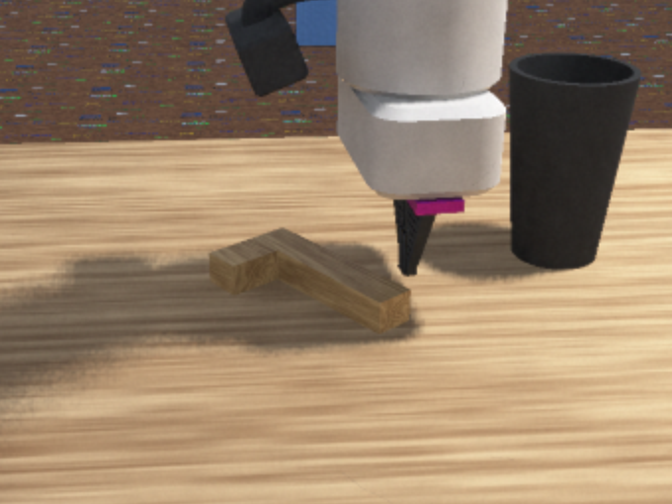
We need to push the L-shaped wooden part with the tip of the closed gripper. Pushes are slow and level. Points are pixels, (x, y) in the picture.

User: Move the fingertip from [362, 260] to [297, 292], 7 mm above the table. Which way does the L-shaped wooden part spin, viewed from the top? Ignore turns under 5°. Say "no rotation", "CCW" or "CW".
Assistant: CW
